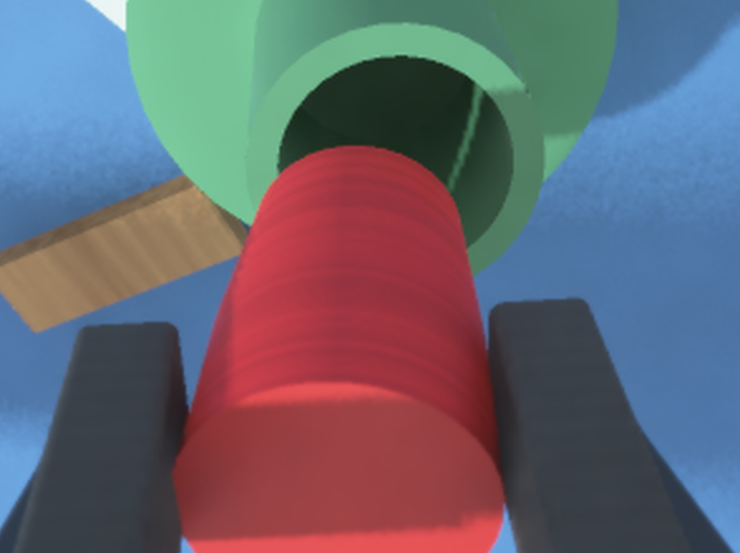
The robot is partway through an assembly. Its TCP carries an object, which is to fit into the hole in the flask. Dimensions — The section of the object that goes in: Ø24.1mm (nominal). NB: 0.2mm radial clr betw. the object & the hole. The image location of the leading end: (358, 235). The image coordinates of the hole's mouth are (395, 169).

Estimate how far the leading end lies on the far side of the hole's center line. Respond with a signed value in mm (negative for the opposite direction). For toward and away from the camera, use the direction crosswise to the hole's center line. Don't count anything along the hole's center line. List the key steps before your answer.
Leading end at (358, 235), hole at (395, 169)
Gap along the axis ≈ 8.7 mm
Pushed straight in, it lands at (354, 196)
Its miss has a component of 21.0 px farther from the camera
Scale that way ≈ 8.78 px/mm
Offset = 21.0 / 8.78 = 2.4 mm
So: 2.4
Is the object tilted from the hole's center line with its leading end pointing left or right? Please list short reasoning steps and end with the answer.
Leading end at (358, 235)
30 mm back along its center line: (341, 447)
If it were straight, that would be at (375, 410)
The difference has a component of 39.8 px left
At about 12.56 px/mm, that's 39.8 / 12.56 = 3.2 mm
Its back end leans asin(3.2 / 30) = 6° that way, so its leading end points right
So: Right
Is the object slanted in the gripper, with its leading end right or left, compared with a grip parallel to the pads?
Right
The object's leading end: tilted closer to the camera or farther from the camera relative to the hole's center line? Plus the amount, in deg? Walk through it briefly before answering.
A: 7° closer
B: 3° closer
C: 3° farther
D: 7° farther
Leading end at (358, 235)
30 mm back along its center line: (341, 447)
If it were straight, that would be at (375, 410)
The difference has a component of 35.1 px farther from the camera
At about 10.16 px/mm, that's 35.1 / 10.16 = 3.5 mm
Its back end leans asin(3.5 / 30) = 7° that way, so its leading end points closer to the camera
So: A
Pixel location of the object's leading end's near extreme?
(343, 146)
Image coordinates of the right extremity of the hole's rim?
(513, 153)
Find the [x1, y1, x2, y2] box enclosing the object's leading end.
[256, 146, 460, 315]
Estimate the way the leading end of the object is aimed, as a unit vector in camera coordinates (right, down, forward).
[0.04, -0.64, 0.77]
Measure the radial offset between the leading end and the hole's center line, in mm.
5.2
